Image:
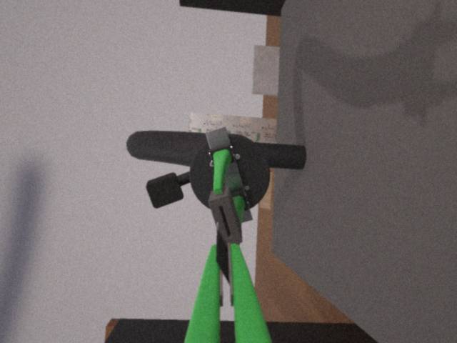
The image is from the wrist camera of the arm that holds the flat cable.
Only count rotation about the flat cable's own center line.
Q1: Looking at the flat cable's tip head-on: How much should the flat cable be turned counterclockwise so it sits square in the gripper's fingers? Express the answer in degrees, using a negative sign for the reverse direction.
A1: 25.6

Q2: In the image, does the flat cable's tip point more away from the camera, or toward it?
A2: Away

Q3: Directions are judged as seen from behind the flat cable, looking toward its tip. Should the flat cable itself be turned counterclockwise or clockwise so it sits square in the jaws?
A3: Clockwise

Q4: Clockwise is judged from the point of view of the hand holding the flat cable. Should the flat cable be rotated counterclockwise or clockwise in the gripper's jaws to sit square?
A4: Clockwise
